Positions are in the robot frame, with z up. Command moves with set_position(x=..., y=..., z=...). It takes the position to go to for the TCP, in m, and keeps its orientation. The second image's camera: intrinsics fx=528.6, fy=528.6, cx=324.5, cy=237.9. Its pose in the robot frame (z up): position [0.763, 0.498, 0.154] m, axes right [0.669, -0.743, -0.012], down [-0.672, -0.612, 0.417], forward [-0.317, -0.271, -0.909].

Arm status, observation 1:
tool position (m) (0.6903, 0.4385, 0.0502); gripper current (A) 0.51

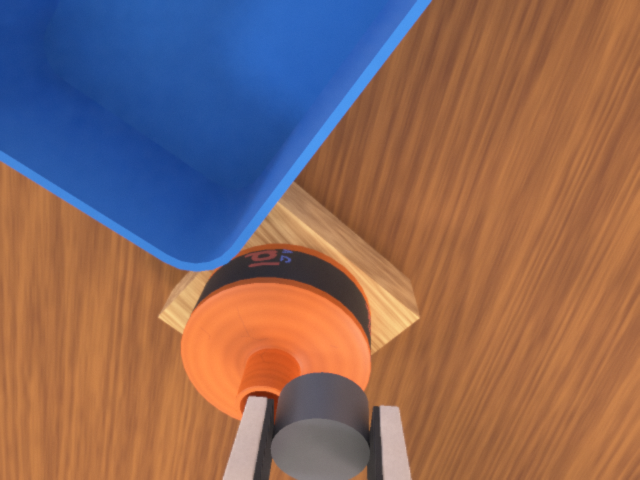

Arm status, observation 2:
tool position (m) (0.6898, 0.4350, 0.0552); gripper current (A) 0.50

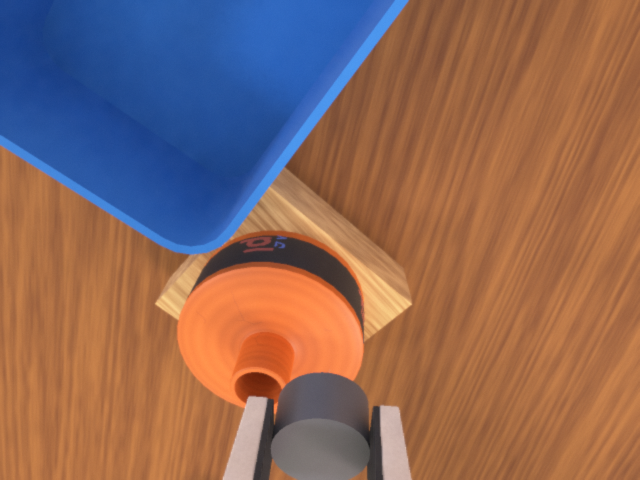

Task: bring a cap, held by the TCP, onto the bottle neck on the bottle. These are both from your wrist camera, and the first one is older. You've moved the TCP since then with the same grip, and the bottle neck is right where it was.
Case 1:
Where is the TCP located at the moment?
(0.6898, 0.4350, 0.0552)

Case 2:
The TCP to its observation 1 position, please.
set_position(x=0.6903, y=0.4385, z=0.0502)
